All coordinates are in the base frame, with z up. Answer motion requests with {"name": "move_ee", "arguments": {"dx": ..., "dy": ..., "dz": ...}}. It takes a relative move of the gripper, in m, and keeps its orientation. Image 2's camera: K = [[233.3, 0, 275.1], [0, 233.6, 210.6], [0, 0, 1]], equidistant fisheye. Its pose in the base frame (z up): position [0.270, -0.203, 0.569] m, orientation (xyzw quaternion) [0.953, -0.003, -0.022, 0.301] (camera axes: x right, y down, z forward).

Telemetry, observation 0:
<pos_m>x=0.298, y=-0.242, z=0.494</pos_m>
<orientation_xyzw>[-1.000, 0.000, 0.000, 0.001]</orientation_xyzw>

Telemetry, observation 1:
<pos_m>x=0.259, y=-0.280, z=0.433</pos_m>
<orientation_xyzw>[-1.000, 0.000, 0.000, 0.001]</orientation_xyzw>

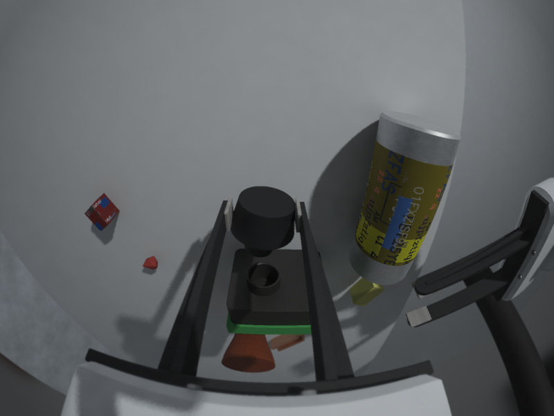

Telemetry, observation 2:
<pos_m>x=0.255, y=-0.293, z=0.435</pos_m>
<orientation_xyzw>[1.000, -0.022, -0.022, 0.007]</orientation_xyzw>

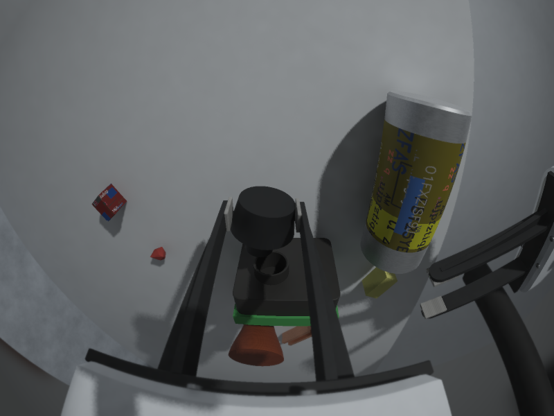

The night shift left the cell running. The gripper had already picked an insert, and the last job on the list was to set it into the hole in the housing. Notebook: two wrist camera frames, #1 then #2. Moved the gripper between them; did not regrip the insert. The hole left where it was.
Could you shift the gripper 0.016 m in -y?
{"name": "move_ee", "arguments": {"dx": 0.000, "dy": -0.016, "dz": 0.000}}
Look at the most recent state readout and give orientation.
[1.000, -0.022, -0.022, 0.007]
